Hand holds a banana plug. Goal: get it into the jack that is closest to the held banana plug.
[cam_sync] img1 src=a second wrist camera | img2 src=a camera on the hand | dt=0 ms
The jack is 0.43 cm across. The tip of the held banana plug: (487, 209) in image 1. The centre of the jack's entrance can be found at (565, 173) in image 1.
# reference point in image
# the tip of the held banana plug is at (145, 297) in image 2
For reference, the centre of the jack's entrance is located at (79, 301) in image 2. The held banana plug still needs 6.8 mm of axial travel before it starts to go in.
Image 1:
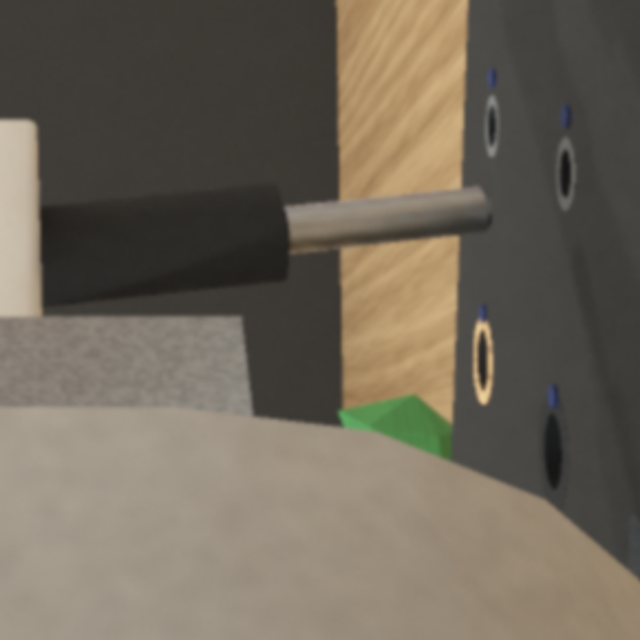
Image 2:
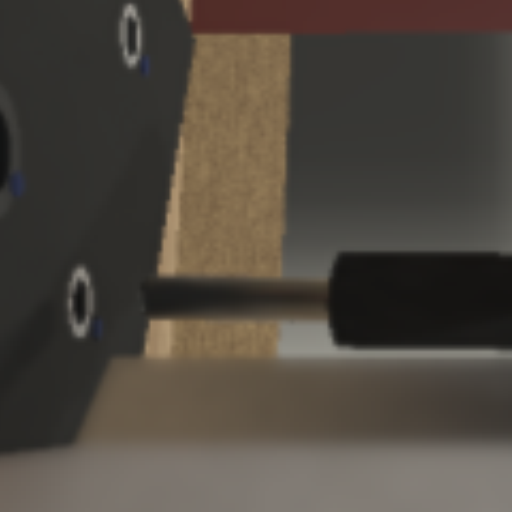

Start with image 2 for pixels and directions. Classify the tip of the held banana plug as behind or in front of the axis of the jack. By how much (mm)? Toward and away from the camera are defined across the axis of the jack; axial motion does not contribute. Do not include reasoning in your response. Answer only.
In front, 3 mm
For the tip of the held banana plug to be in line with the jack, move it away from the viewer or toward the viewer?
Away
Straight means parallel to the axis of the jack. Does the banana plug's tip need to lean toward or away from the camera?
It needs to lean toward the camera.
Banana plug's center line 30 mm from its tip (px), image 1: (138, 246)
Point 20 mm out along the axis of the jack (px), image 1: (331, 171)
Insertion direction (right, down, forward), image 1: [1.00, 0.01, -0.01]
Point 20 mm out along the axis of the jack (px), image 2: (301, 299)
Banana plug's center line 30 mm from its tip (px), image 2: (476, 301)
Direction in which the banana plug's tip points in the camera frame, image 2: [-0.99, 0.00, 0.11]
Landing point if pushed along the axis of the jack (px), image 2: (68, 298)
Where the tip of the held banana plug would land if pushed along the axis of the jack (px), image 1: (568, 209)
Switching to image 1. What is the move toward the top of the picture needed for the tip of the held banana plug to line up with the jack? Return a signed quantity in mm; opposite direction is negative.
3
